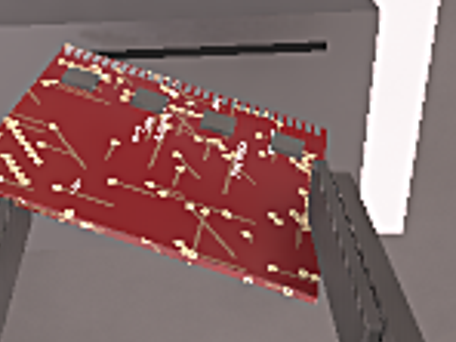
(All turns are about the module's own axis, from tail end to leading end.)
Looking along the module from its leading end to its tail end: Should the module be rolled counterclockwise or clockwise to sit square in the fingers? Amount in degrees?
Clockwise, 14°
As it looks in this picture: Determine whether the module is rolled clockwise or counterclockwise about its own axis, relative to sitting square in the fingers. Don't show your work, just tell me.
Clockwise
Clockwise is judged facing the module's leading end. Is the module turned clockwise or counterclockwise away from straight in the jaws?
Counterclockwise
